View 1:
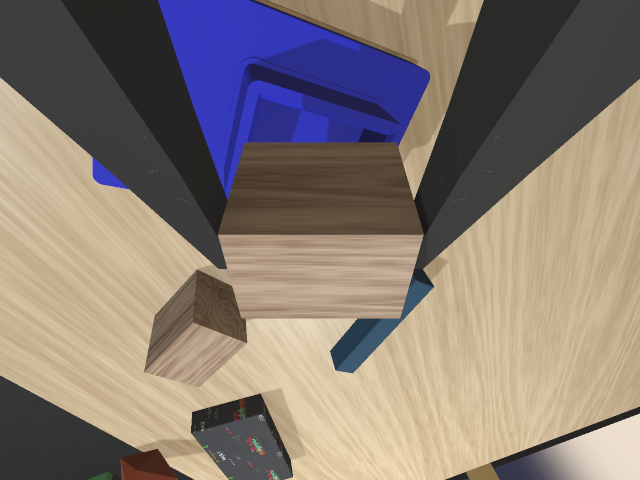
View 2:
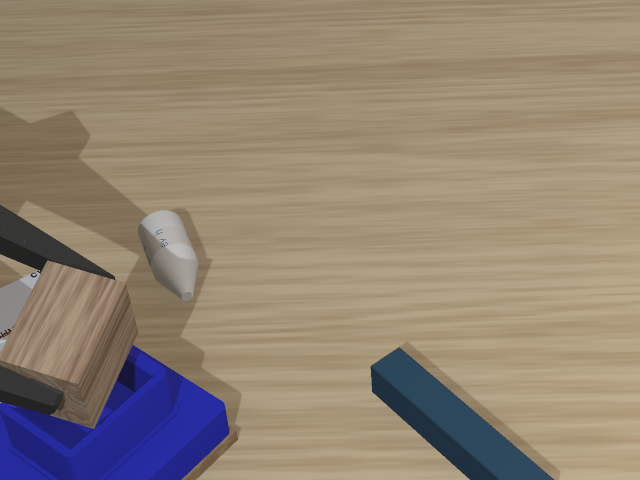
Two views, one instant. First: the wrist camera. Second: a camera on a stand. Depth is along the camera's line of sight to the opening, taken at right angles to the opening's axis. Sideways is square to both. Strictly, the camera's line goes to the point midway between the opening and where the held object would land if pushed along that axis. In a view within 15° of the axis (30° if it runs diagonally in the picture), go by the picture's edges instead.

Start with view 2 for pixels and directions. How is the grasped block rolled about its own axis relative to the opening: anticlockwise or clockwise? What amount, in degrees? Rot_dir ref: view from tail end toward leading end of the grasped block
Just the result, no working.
Anticlockwise, 20°
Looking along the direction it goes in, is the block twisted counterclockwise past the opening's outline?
Yes.
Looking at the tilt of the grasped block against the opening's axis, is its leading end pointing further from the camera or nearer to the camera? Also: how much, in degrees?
Further, 14°
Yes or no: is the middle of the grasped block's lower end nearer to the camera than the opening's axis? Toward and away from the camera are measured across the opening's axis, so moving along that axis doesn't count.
Yes
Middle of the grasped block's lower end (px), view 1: (320, 187)
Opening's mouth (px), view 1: (314, 165)
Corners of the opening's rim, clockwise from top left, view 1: (263, 100), (388, 137), (353, 215), (240, 193)
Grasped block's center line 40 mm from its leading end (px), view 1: (320, 270)
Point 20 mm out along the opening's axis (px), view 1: (325, 189)
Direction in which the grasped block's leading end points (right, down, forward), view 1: [0.00, -0.71, 0.70]
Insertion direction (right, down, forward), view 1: [-0.21, -0.60, 0.77]
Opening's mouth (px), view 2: (83, 389)
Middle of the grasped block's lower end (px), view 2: (78, 368)
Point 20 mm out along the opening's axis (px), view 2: (75, 360)
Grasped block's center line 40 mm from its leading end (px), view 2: (64, 325)
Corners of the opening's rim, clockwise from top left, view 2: (13, 405), (95, 337), (151, 373), (70, 444)
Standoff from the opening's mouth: 15.9 mm
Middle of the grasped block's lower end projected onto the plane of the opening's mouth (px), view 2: (85, 391)
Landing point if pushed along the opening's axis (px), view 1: (312, 168)
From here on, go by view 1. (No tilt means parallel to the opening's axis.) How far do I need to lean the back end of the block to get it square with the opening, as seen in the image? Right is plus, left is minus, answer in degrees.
14°
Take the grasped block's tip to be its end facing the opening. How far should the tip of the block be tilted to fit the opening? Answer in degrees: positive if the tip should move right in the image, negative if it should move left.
-14°
